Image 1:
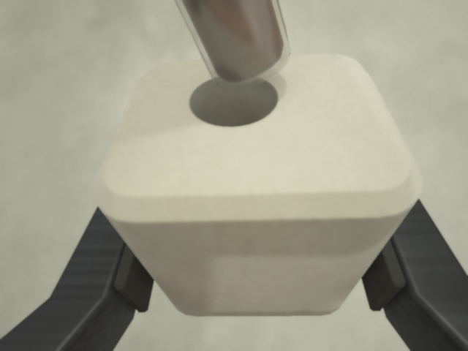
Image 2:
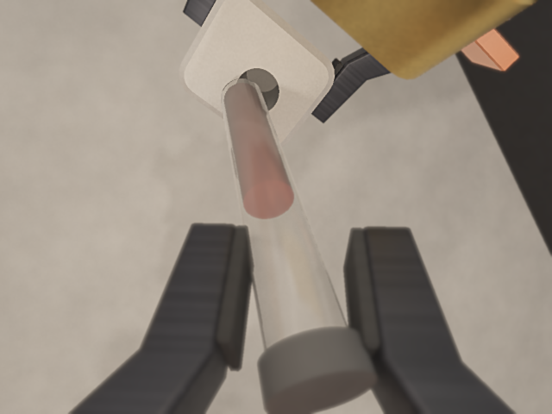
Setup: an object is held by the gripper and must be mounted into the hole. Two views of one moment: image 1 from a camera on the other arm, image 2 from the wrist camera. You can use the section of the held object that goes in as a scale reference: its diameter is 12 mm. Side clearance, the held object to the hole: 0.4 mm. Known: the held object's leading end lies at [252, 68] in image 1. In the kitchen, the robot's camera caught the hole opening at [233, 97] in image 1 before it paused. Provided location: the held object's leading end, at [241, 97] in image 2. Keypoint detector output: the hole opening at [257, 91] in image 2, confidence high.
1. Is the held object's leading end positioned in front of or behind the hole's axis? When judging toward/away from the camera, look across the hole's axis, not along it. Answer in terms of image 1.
Behind
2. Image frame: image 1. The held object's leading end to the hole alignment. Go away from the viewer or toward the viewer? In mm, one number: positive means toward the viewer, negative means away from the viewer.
+3.6
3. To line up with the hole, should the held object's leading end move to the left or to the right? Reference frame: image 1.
Left
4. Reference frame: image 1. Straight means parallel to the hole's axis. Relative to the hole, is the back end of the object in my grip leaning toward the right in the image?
No
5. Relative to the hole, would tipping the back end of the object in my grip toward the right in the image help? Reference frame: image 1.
Yes
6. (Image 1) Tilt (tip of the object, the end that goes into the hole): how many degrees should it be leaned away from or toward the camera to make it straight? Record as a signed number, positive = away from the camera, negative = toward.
5°
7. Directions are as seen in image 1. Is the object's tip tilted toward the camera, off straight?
Yes.
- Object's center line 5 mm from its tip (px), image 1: [240, 34]
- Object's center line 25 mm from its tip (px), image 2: [254, 145]
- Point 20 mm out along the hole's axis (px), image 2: [252, 106]
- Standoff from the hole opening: 2.4 mm
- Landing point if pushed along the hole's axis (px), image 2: [242, 95]
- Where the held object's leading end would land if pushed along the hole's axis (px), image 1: [253, 82]
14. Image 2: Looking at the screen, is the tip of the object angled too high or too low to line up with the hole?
Too high
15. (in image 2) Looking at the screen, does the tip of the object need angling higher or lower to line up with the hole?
Lower
